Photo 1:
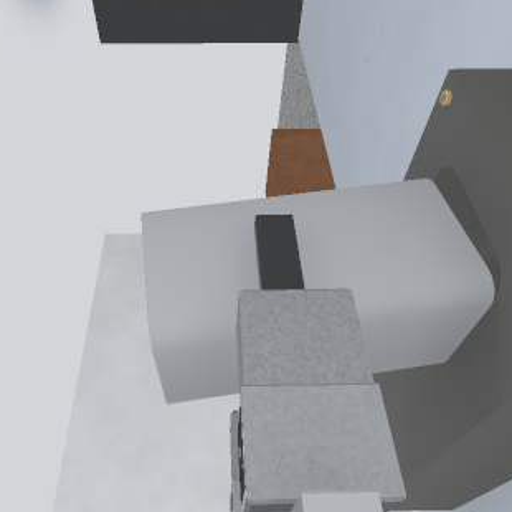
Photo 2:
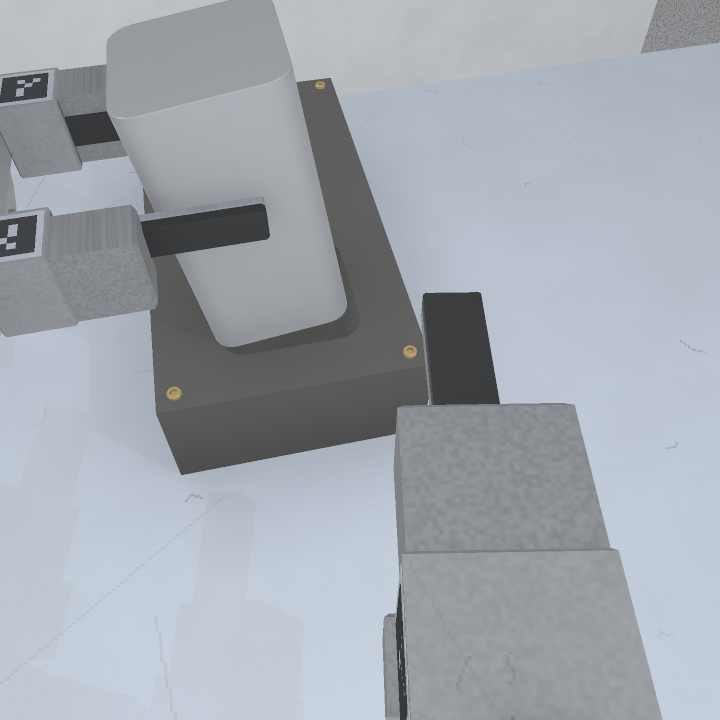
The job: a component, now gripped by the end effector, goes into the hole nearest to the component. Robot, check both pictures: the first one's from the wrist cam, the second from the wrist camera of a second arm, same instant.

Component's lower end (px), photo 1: (432, 271)
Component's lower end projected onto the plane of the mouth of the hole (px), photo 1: (443, 271)
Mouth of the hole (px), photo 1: (442, 262)
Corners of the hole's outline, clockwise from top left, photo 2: (209, 258), (336, 238), (365, 334), (222, 358)
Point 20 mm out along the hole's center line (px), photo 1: (372, 262)
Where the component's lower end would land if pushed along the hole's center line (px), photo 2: (275, 293)

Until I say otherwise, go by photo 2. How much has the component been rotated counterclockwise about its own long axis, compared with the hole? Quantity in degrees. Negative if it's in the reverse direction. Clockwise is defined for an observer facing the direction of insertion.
0

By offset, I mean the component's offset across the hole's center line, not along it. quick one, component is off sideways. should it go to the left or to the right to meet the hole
to the right

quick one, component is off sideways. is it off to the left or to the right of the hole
to the left
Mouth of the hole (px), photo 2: (283, 294)
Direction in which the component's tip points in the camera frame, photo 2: [0.14, 0.60, 0.79]
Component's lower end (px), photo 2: (274, 286)
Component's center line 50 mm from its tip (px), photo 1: (259, 295)
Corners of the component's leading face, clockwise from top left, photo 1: (425, 168), (503, 291), (439, 370), (386, 259)

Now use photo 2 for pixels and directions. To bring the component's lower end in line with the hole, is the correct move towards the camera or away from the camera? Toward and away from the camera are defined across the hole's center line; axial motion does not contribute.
Towards

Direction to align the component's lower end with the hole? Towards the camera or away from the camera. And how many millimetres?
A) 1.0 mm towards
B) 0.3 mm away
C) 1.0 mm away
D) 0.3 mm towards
A
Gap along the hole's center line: 3.2 mm

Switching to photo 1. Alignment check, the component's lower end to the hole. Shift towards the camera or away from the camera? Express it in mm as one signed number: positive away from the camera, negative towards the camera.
0.6
